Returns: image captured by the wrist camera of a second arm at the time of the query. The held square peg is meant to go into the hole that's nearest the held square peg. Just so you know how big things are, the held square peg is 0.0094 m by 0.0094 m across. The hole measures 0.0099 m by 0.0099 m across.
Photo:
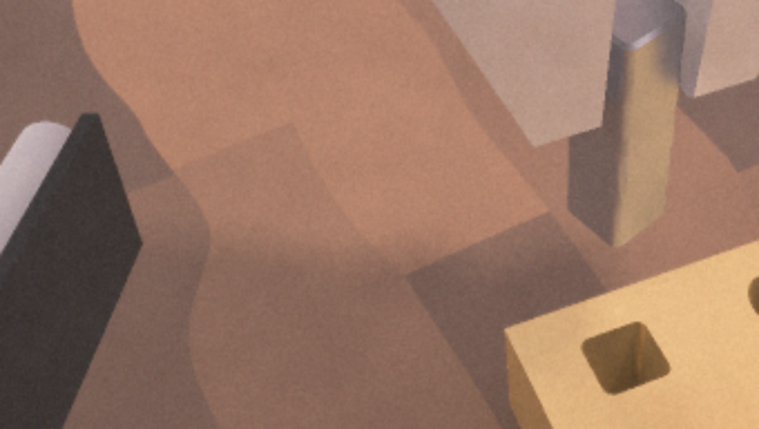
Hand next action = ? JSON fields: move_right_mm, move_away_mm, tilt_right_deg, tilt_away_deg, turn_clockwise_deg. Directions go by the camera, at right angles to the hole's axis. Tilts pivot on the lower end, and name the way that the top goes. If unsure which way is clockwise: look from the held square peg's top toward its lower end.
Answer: {"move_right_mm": 1.8, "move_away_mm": -4.5, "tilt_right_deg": -2, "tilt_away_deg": 5, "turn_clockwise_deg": 20}
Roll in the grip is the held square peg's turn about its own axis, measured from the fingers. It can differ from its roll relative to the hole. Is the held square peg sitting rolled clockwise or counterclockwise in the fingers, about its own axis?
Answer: Counterclockwise
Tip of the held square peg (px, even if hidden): (615, 210)
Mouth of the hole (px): (625, 357)
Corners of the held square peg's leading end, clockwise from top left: (568, 209), (615, 174), (662, 211), (615, 248)
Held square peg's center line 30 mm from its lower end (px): (627, 35)
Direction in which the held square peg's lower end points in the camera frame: [-0.04, 0.69, 0.72]
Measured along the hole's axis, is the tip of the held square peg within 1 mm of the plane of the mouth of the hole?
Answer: No
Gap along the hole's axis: 24 mm
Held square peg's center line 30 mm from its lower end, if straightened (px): (620, 19)
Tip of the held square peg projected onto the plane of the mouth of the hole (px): (612, 330)
